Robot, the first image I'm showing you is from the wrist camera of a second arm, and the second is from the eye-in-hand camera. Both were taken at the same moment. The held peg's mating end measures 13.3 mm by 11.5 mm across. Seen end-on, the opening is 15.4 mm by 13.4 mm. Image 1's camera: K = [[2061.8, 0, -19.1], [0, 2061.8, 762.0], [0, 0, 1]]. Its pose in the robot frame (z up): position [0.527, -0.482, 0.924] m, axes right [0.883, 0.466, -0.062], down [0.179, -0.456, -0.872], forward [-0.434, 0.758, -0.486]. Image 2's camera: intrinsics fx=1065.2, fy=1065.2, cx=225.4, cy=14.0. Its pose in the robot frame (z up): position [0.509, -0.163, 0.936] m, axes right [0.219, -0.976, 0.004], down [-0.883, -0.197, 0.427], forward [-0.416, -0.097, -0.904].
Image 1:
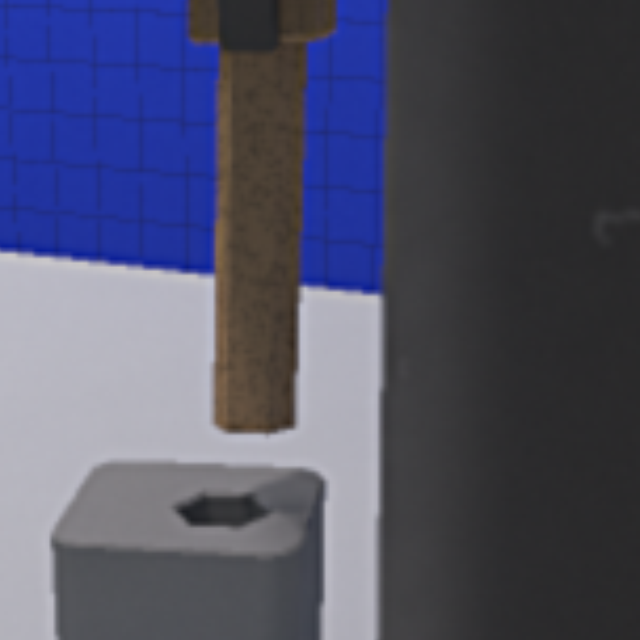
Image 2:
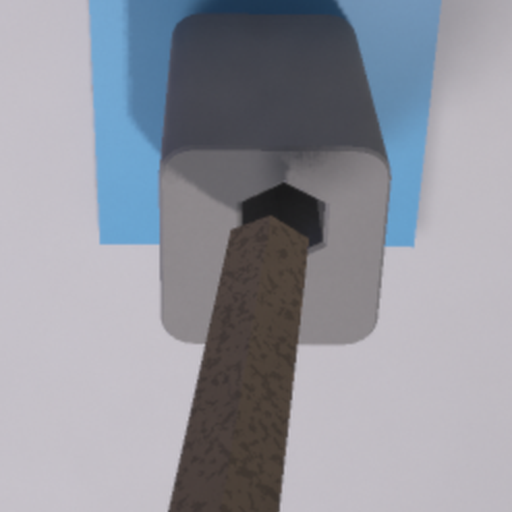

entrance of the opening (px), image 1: [222, 508]
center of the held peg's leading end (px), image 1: [254, 426]
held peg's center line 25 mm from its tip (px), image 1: [257, 264]
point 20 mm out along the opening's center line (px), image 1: [222, 388]
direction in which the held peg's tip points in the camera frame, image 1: [0.03, 0.93, 0.36]
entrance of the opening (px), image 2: [282, 224]
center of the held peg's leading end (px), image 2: [268, 252]
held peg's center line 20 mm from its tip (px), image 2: [252, 347]
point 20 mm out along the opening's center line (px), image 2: [290, 309]
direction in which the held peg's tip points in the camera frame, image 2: [0.14, -0.42, 0.89]
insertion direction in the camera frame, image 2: [0.00, -0.43, 0.90]
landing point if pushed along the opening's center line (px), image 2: [265, 201]
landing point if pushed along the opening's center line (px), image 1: [254, 503]
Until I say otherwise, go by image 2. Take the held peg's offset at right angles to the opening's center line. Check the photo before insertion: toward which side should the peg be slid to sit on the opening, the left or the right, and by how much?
The right, 3 mm
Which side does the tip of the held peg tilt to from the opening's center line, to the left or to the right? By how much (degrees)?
right, 8°
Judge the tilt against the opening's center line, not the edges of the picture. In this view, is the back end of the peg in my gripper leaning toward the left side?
Yes
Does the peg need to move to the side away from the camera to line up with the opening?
Yes
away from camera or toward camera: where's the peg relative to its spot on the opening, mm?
toward camera, 5 mm
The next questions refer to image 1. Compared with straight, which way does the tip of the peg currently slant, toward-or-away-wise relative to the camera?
Toward the camera
